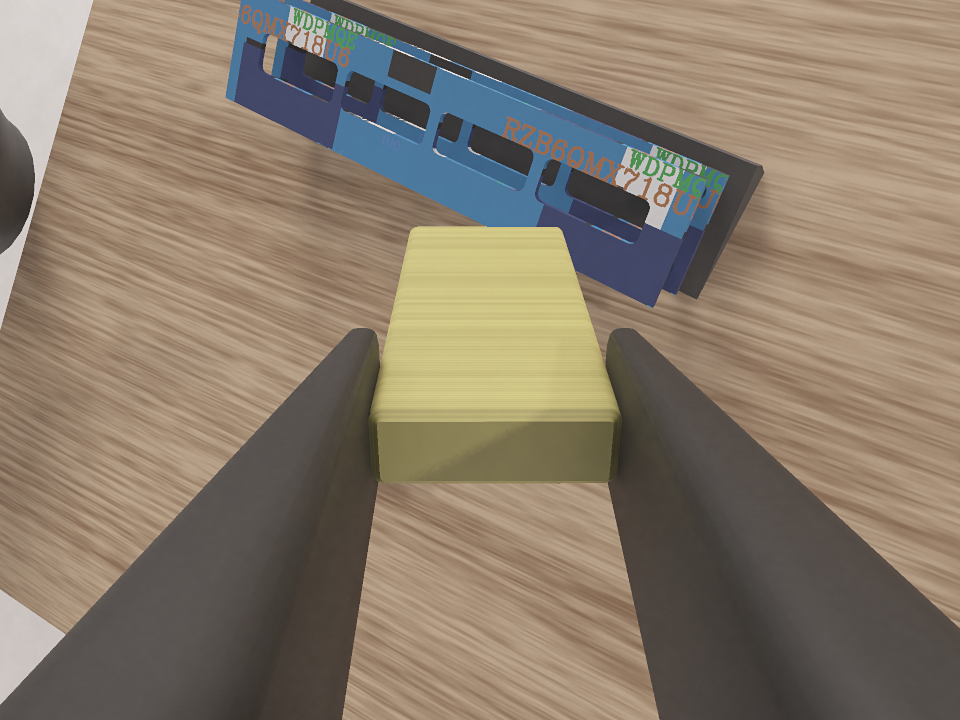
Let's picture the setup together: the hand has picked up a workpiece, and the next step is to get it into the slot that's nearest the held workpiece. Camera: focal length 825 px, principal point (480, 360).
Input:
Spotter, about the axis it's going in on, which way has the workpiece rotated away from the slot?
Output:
Counterclockwise
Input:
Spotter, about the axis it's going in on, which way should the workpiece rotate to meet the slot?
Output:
Clockwise
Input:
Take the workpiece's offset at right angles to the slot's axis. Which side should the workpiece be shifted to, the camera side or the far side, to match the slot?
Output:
The far side, 2 mm.
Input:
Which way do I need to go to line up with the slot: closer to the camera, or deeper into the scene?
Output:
Deeper into the scene.
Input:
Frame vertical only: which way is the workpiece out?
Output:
Toward the bottom
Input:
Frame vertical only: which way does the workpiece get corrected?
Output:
Toward the top
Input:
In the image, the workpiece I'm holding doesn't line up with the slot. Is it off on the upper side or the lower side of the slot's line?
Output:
lower
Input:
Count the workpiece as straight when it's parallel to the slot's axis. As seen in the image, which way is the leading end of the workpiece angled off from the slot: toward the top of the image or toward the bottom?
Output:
top
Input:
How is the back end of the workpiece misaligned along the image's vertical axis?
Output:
Tilted down
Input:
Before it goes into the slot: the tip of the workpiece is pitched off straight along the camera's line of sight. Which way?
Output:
Away from the lens
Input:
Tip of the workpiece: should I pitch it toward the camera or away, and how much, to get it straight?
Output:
Toward, 28°
